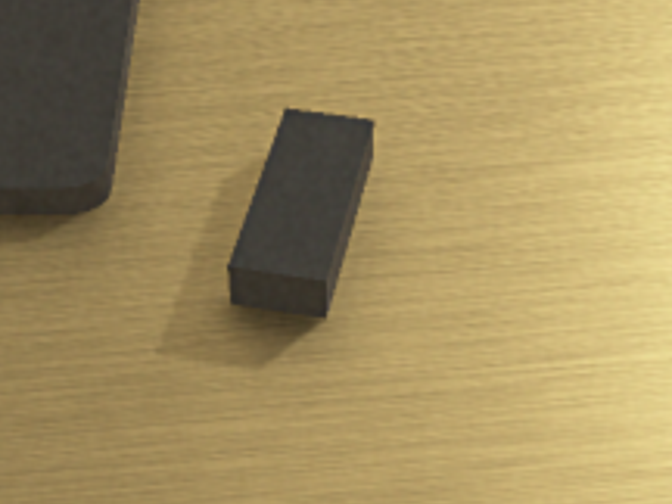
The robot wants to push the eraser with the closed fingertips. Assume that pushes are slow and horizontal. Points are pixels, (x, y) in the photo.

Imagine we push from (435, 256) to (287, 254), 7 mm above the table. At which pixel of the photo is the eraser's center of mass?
(305, 208)

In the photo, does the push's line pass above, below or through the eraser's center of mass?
Below it

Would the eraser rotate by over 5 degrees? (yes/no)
yes
